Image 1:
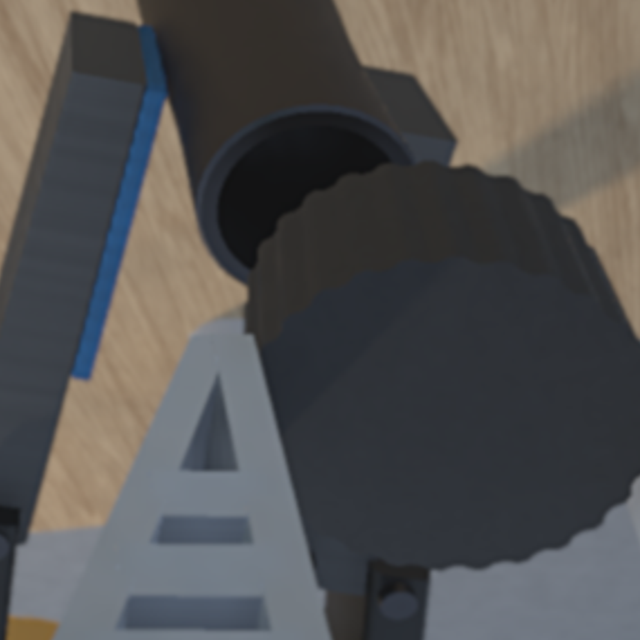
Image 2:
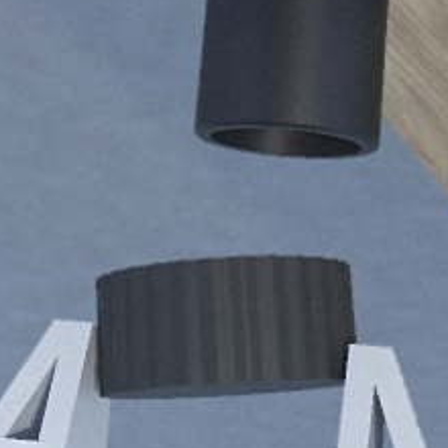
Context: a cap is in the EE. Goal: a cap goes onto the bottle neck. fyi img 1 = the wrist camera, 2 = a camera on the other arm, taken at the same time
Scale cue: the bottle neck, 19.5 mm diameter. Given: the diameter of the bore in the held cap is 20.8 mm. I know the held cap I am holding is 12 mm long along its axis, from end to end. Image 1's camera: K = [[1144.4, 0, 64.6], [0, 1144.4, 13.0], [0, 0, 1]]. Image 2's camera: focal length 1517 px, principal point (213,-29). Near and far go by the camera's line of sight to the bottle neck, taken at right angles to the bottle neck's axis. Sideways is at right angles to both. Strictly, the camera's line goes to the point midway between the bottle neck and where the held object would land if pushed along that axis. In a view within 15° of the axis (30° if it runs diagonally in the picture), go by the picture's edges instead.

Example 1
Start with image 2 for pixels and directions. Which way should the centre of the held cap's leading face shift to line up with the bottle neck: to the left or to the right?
right
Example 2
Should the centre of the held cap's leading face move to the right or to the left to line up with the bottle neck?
right
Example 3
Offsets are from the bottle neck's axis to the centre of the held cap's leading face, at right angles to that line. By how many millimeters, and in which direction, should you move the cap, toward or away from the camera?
0.9 mm toward the camera
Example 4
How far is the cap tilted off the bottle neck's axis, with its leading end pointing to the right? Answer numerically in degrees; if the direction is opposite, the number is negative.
-8.5
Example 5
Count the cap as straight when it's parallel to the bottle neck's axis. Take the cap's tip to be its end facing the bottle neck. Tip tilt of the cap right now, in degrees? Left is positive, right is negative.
+8.5°
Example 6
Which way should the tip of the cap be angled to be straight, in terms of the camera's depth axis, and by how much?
Toward the camera, 2.4°
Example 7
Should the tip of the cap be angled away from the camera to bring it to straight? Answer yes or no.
no
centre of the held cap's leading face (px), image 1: (421,312)
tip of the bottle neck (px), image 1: (309,207)
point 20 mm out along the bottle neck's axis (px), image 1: (368,364)
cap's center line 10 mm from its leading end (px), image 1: (442,407)
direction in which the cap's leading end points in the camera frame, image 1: [0.14, -0.39, 0.91]
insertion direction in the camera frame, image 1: [-0.01, -0.39, 0.92]
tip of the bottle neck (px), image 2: (286,142)
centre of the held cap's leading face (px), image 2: (223,273)
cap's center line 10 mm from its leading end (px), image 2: (228,373)
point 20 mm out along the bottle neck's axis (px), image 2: (270,338)
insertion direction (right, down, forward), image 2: [0.09, -0.96, 0.27]
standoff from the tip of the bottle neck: 14.0 mm
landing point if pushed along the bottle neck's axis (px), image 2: (234,139)
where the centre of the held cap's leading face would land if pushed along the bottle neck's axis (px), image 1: (373,210)
